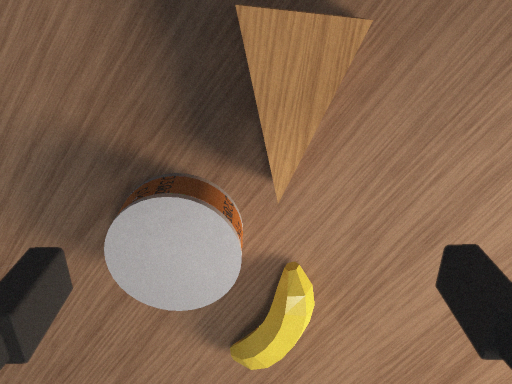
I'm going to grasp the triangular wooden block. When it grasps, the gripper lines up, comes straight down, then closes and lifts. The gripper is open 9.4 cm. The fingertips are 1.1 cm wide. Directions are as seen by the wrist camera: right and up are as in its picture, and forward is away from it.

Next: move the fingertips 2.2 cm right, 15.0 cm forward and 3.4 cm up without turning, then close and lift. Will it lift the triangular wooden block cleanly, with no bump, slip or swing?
Yes.
